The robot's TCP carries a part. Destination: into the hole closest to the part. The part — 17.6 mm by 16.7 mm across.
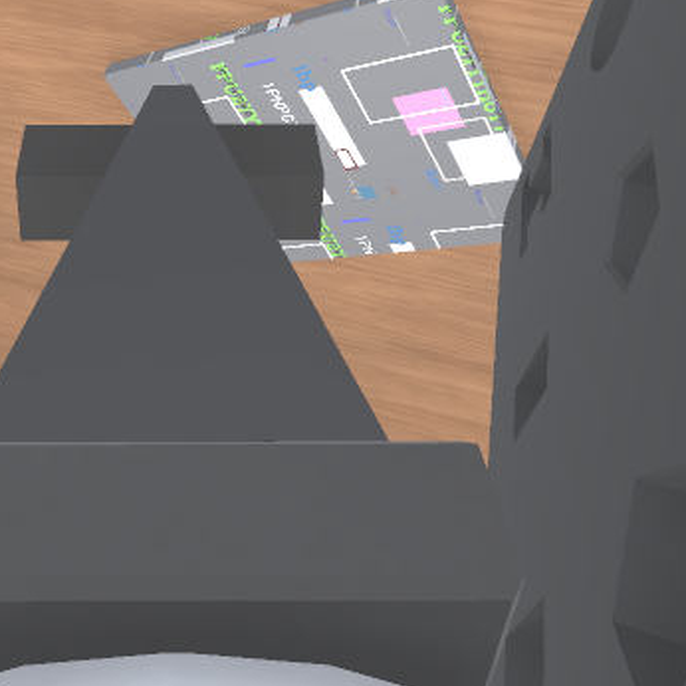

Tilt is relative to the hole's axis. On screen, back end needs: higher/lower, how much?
Higher, 13°
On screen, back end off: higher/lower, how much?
Lower, 13°
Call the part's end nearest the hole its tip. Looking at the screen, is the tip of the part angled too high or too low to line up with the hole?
Too high
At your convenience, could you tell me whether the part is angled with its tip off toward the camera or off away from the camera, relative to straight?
Away
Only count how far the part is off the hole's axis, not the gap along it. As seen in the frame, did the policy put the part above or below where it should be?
Below
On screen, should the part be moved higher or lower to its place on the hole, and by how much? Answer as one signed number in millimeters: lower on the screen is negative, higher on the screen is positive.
+6.1 mm
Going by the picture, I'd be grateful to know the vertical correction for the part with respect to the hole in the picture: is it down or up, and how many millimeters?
Up, 6.1 mm
